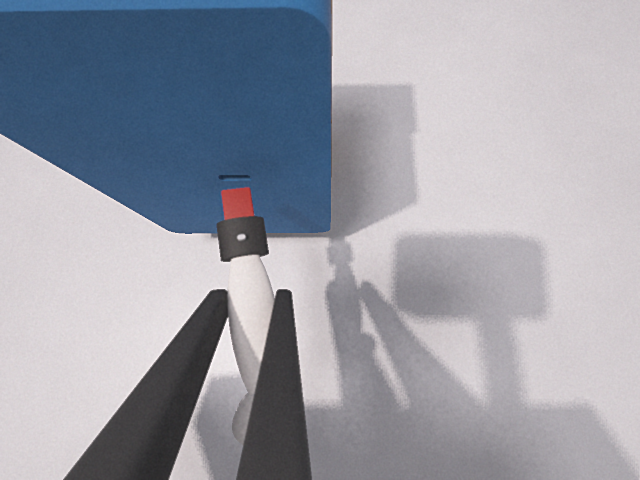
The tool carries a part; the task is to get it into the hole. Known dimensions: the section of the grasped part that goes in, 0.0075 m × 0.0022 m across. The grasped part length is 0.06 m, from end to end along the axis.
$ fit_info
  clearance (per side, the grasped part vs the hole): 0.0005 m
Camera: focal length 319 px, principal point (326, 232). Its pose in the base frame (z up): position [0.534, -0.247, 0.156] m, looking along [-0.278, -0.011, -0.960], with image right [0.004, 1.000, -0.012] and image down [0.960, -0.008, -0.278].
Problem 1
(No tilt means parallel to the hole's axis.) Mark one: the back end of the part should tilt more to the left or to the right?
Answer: left

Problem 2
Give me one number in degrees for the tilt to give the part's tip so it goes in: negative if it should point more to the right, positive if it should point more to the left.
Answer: -11°

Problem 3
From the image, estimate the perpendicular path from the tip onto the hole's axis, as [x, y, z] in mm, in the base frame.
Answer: [0.0, -1.0, -1.3]

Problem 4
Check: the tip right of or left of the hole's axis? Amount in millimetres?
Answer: Right, 1 mm

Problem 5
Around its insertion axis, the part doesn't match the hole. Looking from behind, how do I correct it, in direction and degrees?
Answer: Counter-clockwise by 10°

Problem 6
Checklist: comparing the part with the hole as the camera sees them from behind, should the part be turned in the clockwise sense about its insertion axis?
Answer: No

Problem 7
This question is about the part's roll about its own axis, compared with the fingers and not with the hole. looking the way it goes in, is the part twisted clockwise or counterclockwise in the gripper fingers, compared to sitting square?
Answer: clockwise

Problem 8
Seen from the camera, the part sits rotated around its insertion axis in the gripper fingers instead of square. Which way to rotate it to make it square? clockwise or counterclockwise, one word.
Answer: counterclockwise

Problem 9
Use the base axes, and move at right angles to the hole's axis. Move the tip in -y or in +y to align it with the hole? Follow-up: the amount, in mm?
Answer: -y, 1 mm

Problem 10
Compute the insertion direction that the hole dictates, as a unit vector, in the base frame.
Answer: [-1.00, 0.00, 0.00]

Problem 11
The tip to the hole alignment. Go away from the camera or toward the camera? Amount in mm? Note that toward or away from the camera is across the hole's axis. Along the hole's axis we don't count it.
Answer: Away, 1 mm

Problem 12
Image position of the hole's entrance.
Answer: (234, 177)

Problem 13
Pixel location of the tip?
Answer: (236, 190)

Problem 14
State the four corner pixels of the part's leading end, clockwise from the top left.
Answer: (220, 190), (250, 187), (250, 190), (222, 193)

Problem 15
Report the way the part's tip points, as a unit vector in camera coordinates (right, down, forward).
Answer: [-0.19, -0.96, 0.22]

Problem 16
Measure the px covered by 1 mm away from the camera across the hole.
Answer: 1.6

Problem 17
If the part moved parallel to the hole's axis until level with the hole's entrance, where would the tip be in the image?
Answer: (237, 175)

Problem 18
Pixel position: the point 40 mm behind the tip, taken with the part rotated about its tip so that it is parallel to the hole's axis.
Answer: (223, 350)
